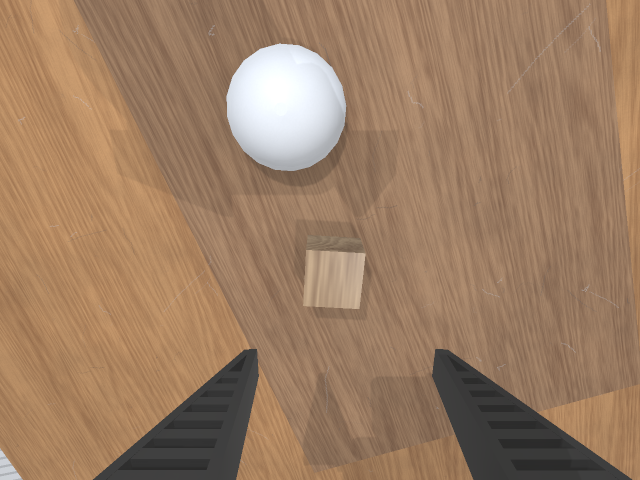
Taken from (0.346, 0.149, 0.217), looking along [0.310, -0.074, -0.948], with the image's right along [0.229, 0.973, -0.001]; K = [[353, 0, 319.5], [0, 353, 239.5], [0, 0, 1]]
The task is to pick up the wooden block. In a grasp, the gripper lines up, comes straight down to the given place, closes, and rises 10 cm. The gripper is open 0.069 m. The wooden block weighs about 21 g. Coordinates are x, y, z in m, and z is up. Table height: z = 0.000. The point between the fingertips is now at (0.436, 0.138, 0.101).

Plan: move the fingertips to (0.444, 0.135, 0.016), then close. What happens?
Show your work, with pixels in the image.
Open fingertips: (280, 286) and (389, 286)
Their height above the table: 0.016 m
Way in: clear.
The fingers overlap it by 0.012 m from their tips.
Width at the pads: 0.033 m
Once gripped, the pads press on it head-on.
Weight: about 21 g
Center of mass: (332, 270), 0.010 m horizontally from the middle of where it's gripped
The pads can hold that.
Answer: It's held firmly, and lifts cleanly.

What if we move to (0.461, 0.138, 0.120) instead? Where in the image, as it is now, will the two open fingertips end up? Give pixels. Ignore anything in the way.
(269, 453) and (458, 453)

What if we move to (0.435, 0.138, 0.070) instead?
(268, 318) and (412, 318)
